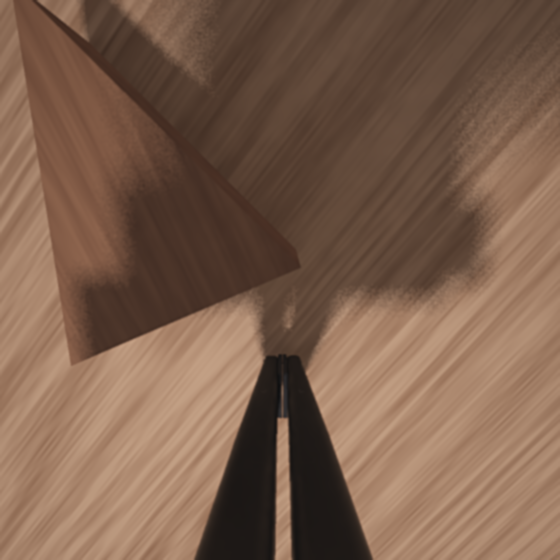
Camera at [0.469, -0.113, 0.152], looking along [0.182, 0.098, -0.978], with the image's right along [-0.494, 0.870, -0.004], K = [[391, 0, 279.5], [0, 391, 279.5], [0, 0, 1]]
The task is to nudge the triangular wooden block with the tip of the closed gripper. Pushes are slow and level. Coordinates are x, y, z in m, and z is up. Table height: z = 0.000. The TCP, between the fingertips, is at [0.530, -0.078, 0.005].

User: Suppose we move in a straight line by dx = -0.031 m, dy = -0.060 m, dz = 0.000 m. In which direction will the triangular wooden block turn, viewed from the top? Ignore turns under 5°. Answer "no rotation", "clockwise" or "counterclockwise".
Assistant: no rotation

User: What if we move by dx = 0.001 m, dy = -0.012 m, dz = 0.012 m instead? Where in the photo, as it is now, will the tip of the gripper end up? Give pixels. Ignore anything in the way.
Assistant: [253, 376]

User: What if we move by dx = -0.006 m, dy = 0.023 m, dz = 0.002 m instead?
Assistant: [337, 390]

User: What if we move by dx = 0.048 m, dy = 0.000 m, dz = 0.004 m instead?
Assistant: [225, 471]

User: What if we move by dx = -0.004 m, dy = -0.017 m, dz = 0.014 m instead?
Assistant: [247, 360]
